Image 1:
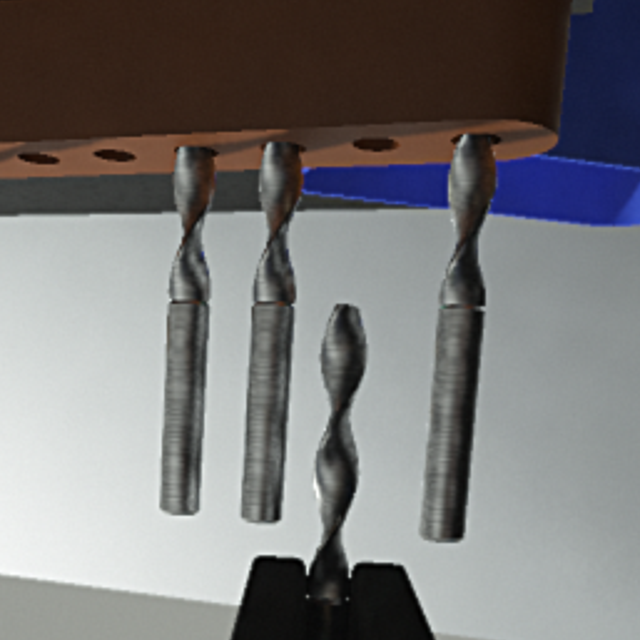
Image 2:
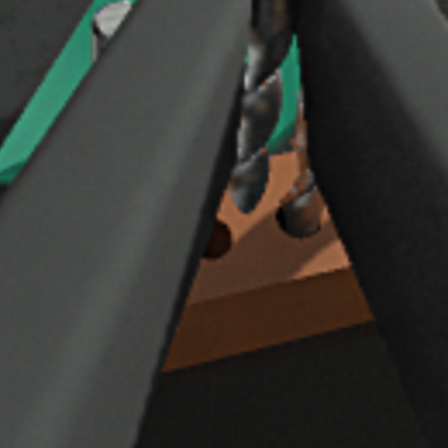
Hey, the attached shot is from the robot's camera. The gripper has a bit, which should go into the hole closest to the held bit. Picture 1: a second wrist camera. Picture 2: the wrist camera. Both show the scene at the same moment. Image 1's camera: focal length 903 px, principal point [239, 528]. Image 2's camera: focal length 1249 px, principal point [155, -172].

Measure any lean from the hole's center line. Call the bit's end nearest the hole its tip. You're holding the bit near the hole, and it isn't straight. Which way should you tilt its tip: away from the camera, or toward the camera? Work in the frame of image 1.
toward
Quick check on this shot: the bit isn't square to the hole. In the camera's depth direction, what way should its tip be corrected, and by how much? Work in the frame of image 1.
Toward the camera, 3°
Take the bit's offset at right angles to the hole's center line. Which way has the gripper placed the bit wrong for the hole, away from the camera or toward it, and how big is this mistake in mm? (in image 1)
Toward the camera, 5.8 mm.
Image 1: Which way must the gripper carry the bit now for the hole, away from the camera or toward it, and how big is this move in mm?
Away from the camera, 5.8 mm.
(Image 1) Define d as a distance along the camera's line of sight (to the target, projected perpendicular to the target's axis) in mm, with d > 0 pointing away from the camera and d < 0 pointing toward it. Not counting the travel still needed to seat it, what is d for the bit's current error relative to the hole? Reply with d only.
-5.8
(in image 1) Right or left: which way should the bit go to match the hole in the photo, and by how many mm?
Right, 2.2 mm
